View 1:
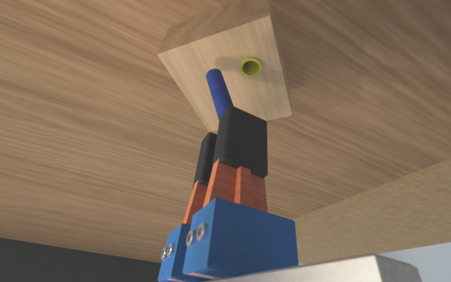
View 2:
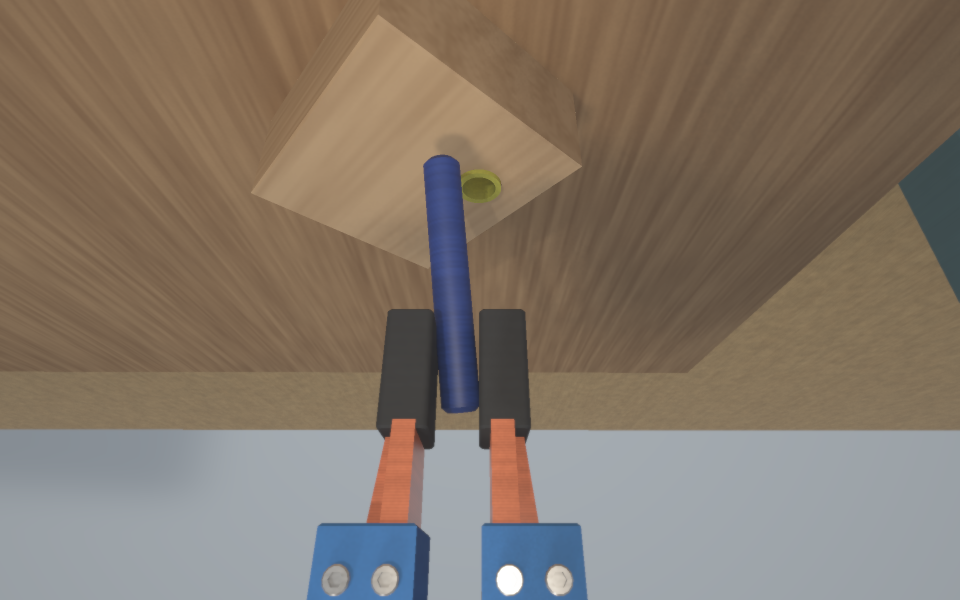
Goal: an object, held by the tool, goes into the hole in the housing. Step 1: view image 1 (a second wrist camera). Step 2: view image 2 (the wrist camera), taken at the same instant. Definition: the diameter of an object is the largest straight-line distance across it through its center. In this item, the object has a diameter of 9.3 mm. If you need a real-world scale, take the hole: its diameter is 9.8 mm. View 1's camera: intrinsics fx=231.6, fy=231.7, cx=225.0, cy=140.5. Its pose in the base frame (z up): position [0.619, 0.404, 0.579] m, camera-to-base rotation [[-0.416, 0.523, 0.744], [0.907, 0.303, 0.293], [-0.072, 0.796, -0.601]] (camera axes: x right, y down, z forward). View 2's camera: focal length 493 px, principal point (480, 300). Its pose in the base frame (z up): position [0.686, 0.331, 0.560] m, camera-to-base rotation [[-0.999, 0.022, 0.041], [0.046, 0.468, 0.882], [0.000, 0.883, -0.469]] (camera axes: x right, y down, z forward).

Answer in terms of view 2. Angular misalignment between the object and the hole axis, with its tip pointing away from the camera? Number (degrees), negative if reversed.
-18
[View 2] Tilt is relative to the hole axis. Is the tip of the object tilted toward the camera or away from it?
toward
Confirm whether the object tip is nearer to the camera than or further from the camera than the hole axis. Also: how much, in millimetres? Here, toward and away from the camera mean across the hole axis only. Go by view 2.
18.5 mm nearer
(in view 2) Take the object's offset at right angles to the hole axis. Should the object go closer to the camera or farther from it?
Farther
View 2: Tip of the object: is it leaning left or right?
Left.
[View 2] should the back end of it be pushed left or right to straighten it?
left
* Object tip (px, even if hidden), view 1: (213, 73)
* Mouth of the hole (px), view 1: (250, 68)
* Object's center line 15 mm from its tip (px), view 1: (219, 92)
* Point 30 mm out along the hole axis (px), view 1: (250, 103)
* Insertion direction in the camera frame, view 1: [0.07, -0.80, 0.60]
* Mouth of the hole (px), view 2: (478, 188)
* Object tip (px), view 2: (441, 160)
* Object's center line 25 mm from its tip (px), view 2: (448, 255)
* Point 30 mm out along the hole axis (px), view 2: (478, 275)
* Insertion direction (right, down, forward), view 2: [0.00, -0.88, 0.47]
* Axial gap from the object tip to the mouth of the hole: 7.0 mm
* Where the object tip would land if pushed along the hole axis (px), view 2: (442, 140)
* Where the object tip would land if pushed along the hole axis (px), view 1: (214, 66)
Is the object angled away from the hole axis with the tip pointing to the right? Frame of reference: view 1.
No
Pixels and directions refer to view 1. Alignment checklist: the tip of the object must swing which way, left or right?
right
